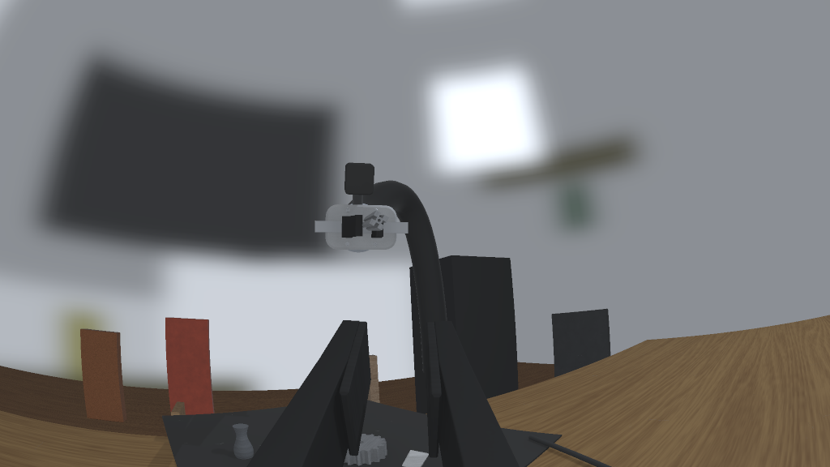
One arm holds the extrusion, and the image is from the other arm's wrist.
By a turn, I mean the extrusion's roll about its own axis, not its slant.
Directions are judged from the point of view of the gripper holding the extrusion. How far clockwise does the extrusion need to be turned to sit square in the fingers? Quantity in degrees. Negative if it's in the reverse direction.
28
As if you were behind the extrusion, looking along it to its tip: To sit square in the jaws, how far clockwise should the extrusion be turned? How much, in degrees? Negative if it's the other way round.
28
